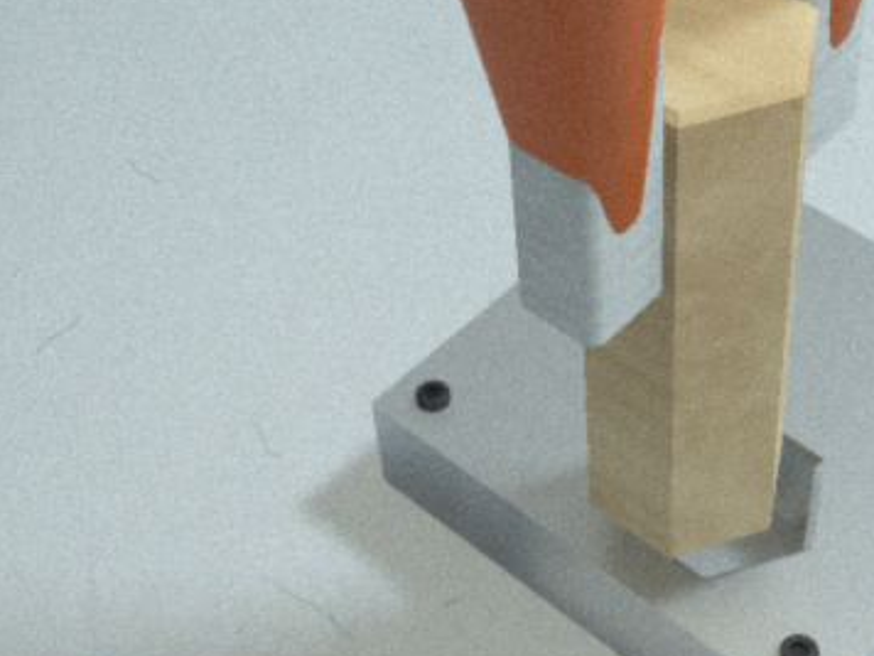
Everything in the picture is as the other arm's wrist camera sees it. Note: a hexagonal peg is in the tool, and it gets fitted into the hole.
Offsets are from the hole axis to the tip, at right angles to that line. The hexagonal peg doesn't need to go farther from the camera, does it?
Yes, it does.
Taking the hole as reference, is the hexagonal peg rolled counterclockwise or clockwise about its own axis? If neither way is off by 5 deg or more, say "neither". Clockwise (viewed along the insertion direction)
neither
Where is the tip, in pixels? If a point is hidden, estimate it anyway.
(686, 479)
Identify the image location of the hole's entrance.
(721, 489)
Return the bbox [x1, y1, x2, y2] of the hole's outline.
[626, 413, 814, 570]
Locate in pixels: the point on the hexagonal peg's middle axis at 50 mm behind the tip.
(694, 164)
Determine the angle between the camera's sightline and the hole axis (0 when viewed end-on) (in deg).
36.7 deg
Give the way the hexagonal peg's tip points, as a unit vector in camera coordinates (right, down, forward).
[0.04, 0.67, 0.74]
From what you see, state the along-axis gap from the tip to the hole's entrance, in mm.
5.4 mm
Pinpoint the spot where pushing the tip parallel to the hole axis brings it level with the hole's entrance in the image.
(685, 507)
